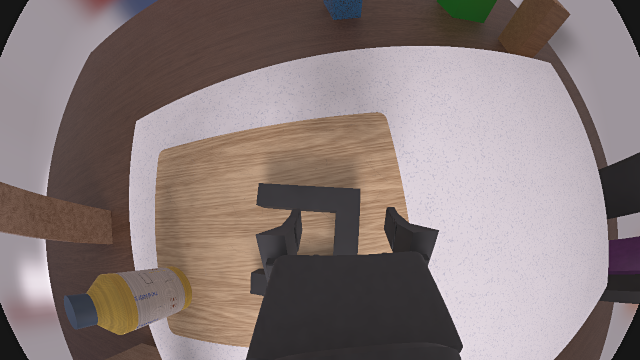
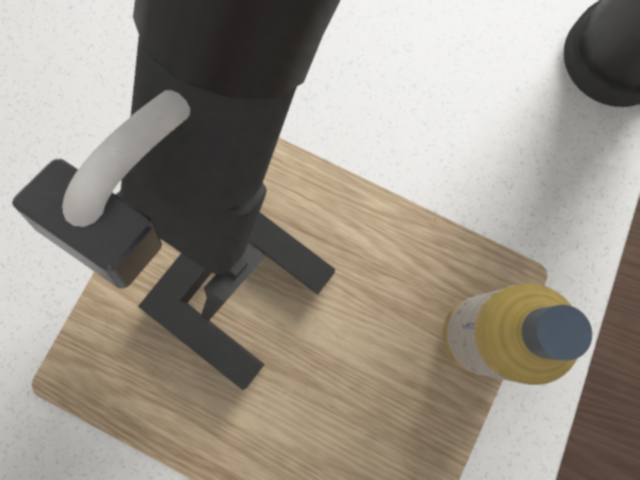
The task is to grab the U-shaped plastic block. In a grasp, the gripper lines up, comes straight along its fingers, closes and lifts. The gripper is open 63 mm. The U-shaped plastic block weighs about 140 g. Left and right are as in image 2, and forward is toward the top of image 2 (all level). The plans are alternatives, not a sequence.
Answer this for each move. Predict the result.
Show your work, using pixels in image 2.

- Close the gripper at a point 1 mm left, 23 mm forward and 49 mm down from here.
Open fingertips: (153, 234) and (220, 279)
Their height above the table: 12 mm
Way in: clear.
The fingers overlap it by 24 mm from their tips.
Width at the pads: 21 mm
Once gripped, the pads press on it head-on.
Weight: about 140 g
Center of mass: (229, 281)
The pads can hold that.
Answer: It's held firmly, and lifts cleanly.

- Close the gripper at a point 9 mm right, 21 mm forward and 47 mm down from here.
Open fingertips: (165, 237) and (233, 282)
Their height above the table: 14 mm
Way in: clear.
The fingers overlap it by 21 mm from their tips.
Width at the pads: 23 mm
Once gripped, the pads press on it head-on.
Weight: about 140 g
Center of mass: (229, 281)
The pads can hold that.
Answer: It's held firmly, and lifts cleanly.
